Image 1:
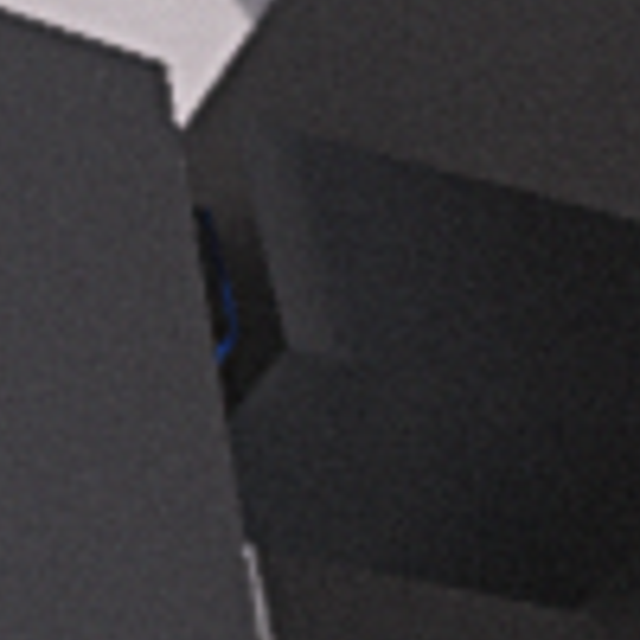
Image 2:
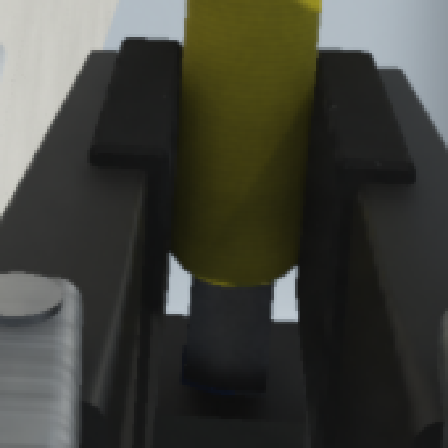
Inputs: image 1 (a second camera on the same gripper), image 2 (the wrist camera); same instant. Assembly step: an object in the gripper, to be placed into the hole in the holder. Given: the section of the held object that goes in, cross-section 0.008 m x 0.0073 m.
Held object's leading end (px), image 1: (186, 314)
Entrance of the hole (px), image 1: (188, 316)
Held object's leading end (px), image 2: (224, 365)
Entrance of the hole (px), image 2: (223, 366)
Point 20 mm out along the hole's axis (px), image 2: (237, 164)
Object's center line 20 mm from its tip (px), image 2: (240, 163)
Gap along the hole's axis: 0.2 mm
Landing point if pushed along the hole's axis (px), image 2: (224, 366)
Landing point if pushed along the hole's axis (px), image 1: (189, 315)
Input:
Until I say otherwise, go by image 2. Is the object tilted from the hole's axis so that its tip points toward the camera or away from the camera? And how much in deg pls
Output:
0°
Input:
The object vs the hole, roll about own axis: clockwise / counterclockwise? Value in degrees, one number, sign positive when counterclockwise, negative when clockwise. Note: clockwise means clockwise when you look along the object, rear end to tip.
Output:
0
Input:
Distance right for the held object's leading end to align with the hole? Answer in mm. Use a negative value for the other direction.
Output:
-0.1
